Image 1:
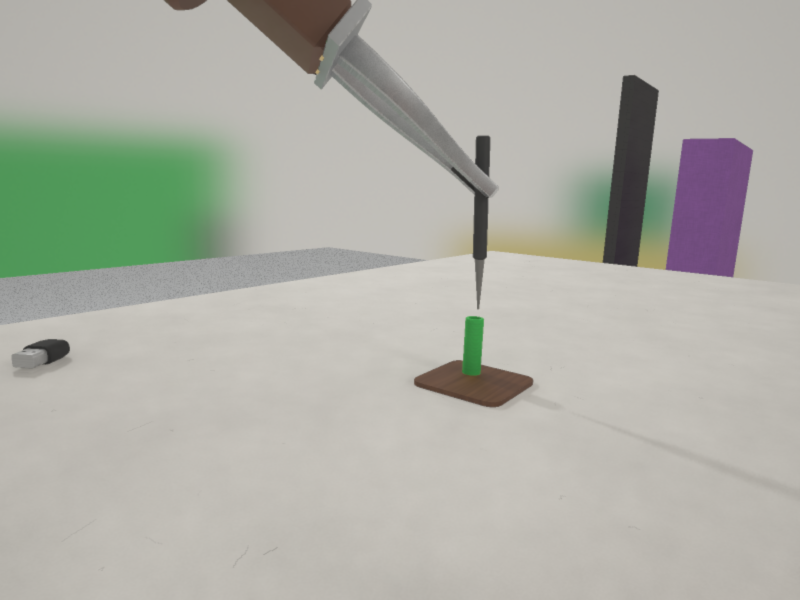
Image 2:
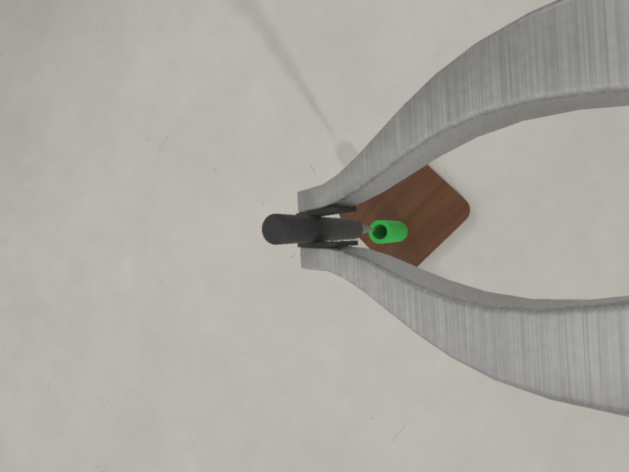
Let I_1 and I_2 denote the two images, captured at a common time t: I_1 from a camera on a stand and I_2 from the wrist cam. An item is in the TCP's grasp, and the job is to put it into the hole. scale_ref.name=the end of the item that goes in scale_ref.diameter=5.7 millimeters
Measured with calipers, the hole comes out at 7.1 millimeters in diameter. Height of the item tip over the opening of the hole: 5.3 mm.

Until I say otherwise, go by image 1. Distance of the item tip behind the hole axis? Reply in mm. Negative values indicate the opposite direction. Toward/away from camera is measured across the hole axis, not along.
-0.8

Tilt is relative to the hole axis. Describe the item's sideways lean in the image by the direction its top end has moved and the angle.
Left, 2°

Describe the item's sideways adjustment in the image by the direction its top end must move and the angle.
Right, 2°

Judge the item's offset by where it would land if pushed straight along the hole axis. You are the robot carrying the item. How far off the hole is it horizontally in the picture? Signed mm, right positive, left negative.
+1.6 mm

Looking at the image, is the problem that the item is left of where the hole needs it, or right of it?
It's right of it.

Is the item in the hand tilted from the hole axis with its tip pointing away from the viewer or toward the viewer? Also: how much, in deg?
Away, 1 degree

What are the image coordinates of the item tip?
(478,309)

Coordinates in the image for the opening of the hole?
(474,318)

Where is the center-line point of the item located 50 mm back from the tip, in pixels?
(480,221)

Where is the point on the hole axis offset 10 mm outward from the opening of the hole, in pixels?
(475,301)

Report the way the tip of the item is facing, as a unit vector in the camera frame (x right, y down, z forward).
[0.00, 0.98, 0.21]

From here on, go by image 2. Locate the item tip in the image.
(373,229)

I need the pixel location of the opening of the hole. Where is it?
(379,231)

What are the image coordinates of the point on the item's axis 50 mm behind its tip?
(335,229)

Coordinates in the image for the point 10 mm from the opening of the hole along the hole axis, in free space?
(373,231)

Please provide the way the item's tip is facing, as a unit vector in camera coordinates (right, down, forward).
[0.39, -0.01, 0.92]

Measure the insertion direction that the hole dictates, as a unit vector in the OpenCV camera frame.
[0.43, -0.01, 0.90]

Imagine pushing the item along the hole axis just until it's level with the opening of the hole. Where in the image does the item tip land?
(376,229)

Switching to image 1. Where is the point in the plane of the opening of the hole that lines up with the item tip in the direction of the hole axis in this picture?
(477,318)

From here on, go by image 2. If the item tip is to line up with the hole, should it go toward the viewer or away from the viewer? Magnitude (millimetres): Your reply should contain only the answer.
Toward, 1.3 mm

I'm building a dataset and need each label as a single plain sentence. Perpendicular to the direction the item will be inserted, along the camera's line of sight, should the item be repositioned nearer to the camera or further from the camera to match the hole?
It should be repositioned nearer to the camera.

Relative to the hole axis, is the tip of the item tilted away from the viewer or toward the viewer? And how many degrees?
Away, 2 degrees

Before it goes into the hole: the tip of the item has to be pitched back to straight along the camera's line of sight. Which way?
Toward the lens
